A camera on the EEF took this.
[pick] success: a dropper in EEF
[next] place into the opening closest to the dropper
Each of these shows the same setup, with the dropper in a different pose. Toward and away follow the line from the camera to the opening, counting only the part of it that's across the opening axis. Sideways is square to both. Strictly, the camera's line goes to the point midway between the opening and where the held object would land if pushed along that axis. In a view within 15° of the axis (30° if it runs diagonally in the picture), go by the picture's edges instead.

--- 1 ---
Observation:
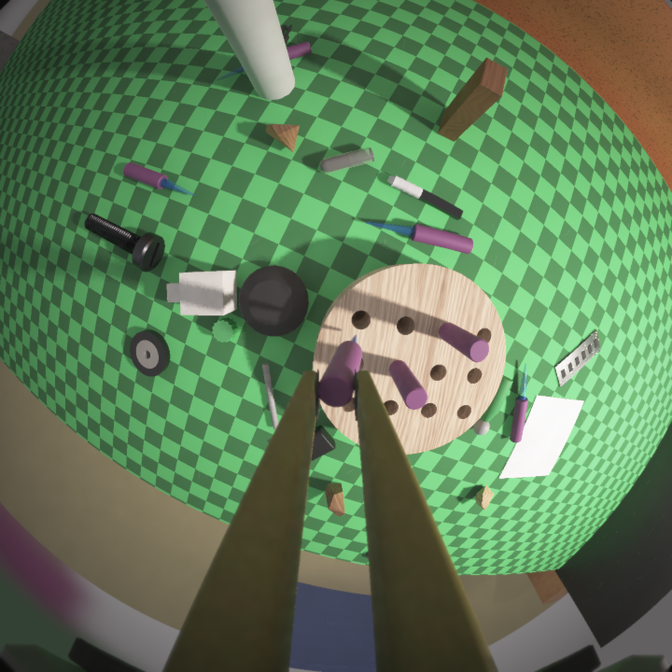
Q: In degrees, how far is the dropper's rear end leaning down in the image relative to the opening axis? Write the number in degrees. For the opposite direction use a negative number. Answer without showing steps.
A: +1
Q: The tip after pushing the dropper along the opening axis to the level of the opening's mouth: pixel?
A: [355, 333]

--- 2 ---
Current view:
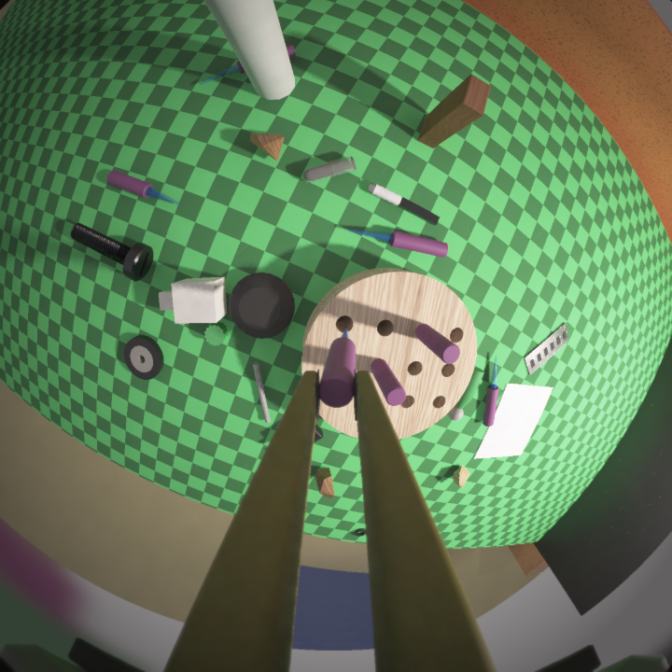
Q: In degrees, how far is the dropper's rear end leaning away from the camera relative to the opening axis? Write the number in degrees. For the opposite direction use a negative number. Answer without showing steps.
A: -5
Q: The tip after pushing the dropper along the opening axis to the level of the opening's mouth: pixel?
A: [341, 320]

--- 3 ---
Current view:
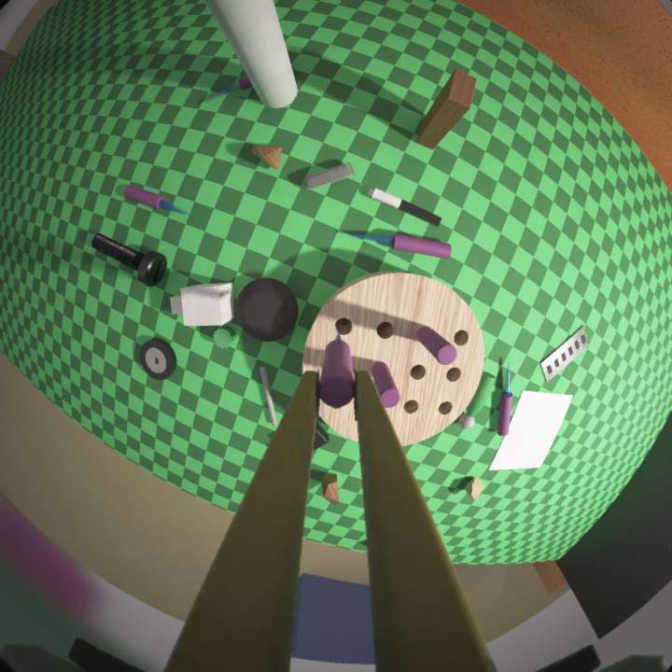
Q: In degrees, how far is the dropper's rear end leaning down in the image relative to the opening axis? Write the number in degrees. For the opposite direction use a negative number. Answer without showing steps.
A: 0
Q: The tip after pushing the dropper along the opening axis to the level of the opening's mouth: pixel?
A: [338, 325]

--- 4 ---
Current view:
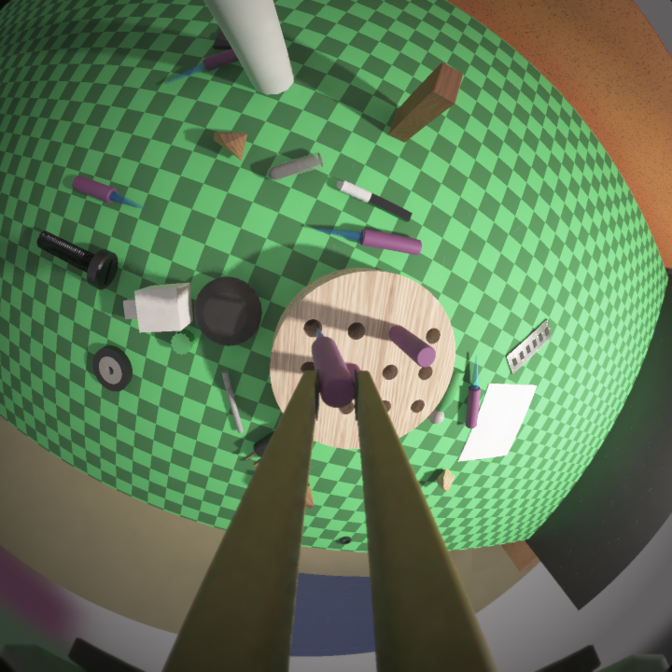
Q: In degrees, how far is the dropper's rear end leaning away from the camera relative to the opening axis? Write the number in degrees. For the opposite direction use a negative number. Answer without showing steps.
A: 0
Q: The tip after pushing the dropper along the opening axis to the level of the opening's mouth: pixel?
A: [315, 324]

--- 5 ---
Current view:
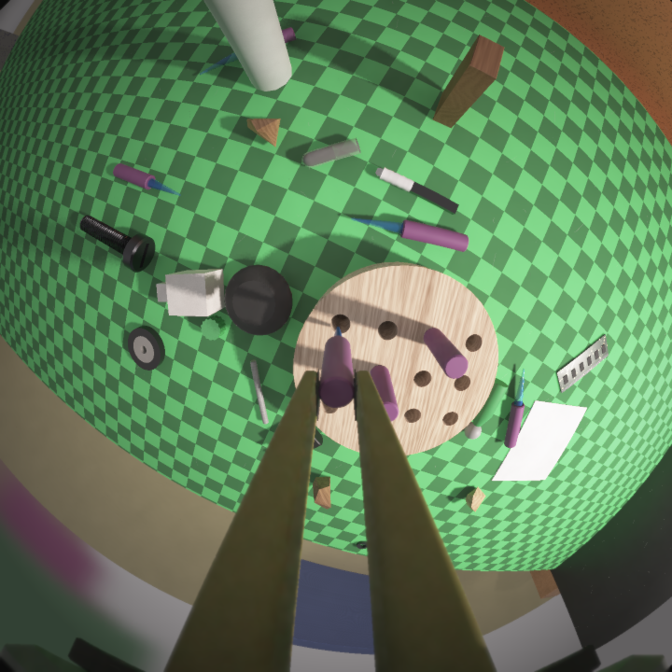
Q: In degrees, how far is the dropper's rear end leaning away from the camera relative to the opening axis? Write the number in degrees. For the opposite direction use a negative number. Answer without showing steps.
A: 0
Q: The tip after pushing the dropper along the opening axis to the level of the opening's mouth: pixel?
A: [338, 327]

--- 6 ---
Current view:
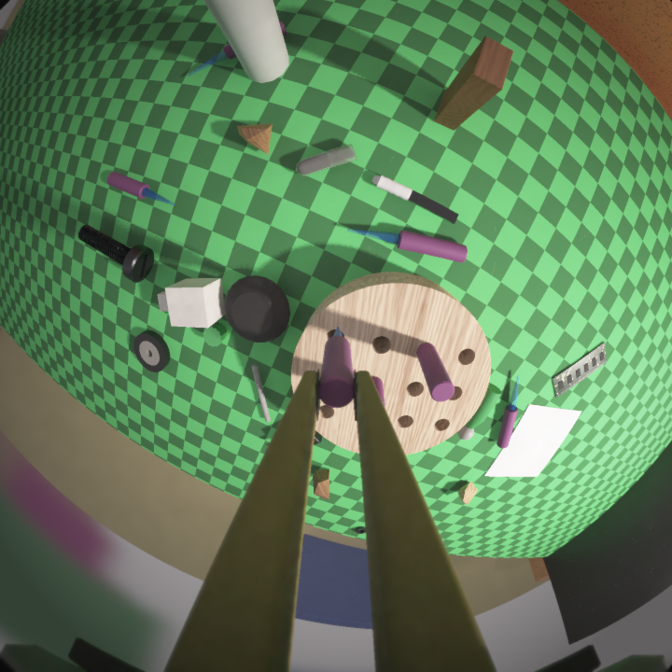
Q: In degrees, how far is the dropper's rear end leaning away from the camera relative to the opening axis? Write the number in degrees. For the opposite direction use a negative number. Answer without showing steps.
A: -6
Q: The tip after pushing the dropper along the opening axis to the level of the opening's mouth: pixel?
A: [338, 326]

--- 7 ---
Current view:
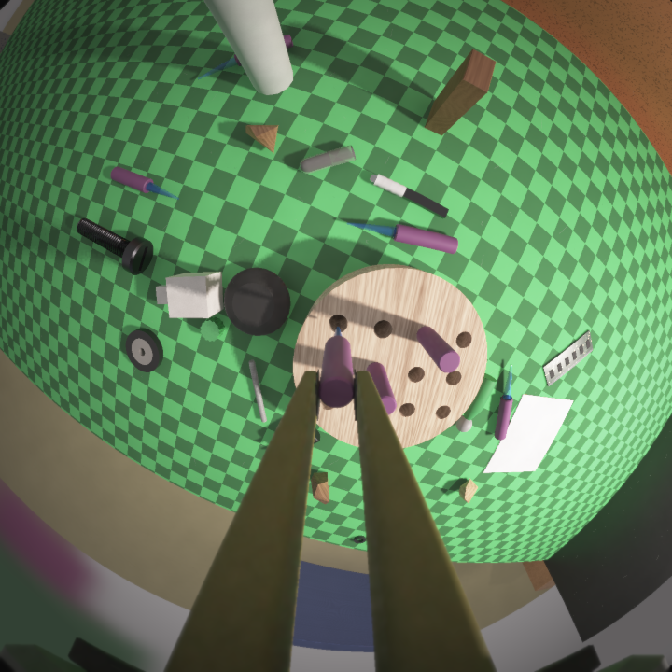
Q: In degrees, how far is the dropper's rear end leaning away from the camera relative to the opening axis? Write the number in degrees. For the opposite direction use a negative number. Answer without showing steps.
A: 0
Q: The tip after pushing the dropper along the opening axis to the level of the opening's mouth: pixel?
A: [338, 323]

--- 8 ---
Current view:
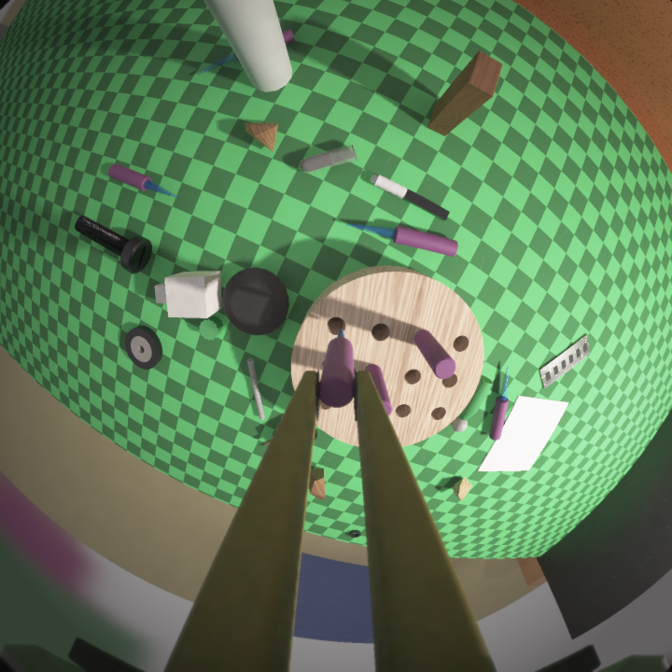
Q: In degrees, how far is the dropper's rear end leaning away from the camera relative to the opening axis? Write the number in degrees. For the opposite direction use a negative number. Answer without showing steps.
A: -3
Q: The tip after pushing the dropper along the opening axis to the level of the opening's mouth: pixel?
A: [341, 325]
